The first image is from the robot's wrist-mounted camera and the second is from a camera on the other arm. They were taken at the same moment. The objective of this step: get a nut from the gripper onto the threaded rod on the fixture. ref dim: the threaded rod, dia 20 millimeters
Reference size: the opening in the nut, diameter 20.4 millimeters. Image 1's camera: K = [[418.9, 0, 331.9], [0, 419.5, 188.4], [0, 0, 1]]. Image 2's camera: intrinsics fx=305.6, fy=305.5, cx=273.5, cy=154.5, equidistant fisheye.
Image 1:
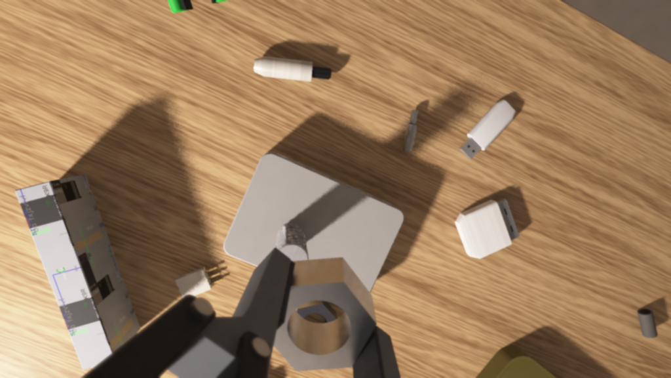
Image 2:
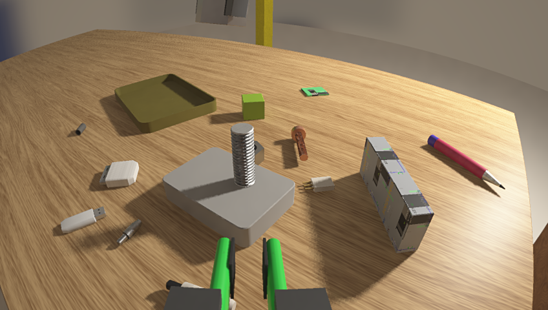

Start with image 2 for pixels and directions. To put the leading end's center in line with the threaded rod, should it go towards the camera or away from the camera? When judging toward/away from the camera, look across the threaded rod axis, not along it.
away

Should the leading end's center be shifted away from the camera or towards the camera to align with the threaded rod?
away

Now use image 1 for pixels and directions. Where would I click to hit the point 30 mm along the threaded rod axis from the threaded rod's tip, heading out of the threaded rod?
[291, 278]

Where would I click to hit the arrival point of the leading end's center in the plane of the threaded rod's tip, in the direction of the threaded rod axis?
[309, 239]

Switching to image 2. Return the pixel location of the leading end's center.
[219, 24]

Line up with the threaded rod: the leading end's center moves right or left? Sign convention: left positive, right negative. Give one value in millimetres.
-13.4

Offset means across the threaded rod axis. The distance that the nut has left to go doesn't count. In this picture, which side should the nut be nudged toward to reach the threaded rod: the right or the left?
It should be nudged toward the right.

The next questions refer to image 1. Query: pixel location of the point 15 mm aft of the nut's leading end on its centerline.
[319, 324]

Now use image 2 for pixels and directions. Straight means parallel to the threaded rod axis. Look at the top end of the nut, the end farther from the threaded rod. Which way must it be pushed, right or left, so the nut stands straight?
Left

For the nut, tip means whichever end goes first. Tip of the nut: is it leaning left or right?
Left.

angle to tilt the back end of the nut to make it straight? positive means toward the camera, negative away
+8°

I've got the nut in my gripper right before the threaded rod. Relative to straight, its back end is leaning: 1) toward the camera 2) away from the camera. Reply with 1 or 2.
2

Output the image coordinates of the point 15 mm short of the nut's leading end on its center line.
[222, 3]

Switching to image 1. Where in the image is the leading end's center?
[320, 298]

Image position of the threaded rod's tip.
[291, 260]

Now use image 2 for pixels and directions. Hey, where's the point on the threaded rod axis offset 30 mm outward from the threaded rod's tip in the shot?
[240, 94]

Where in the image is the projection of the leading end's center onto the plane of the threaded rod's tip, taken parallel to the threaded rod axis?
[226, 133]

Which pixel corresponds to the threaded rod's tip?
[242, 127]
